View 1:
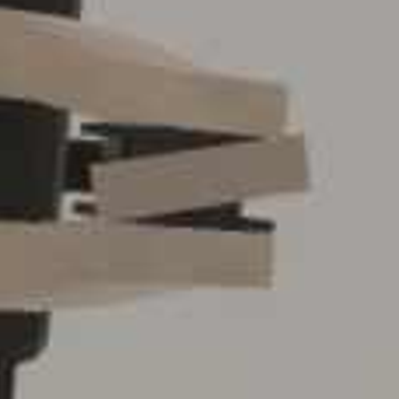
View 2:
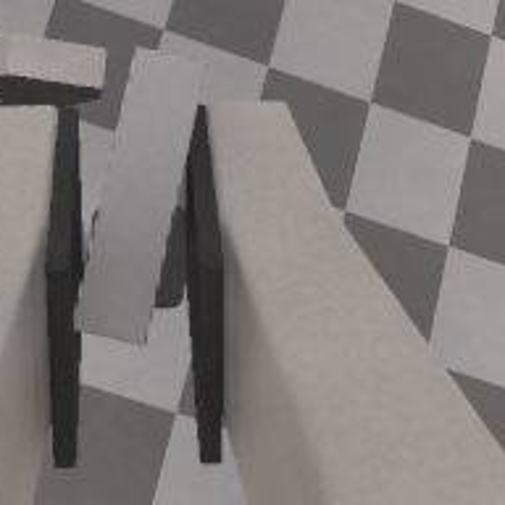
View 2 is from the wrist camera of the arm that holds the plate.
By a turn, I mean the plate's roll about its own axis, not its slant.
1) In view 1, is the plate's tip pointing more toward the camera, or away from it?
Toward
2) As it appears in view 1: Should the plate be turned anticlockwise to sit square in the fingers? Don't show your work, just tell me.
No
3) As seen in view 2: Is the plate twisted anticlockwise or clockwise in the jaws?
Clockwise
